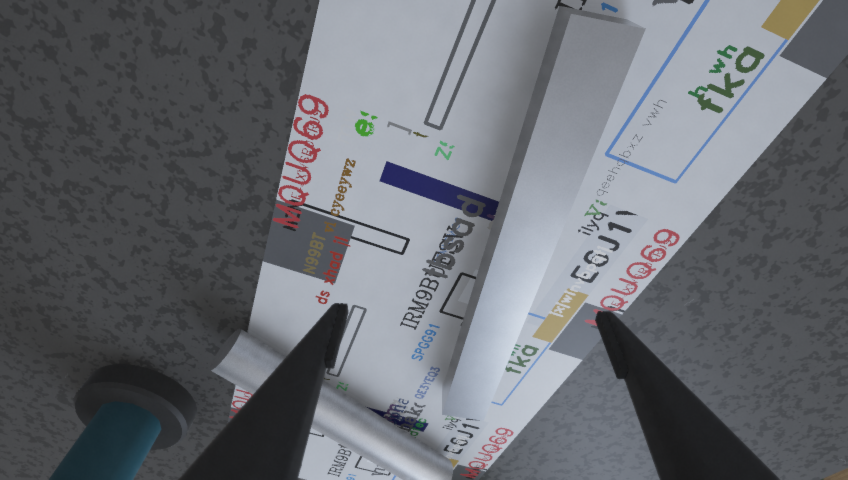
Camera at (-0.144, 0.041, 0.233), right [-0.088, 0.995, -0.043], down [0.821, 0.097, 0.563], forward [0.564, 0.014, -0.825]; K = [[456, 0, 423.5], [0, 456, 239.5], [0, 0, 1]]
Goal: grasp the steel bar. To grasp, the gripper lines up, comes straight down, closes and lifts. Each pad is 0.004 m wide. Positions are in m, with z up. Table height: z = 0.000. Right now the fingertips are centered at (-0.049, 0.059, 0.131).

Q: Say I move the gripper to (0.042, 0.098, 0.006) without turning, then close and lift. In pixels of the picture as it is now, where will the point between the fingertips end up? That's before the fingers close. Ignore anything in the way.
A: (501, 286)

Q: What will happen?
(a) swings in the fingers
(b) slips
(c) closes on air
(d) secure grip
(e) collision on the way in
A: a

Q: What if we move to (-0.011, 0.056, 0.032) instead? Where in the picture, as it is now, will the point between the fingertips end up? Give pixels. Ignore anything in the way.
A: (447, 234)

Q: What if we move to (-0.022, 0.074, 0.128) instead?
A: (500, 369)

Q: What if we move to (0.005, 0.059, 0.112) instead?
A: (449, 378)

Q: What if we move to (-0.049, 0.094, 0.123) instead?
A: (577, 304)

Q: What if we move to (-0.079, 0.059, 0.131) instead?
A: (487, 230)

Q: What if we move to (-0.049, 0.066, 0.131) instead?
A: (494, 314)

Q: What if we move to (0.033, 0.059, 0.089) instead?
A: (442, 376)
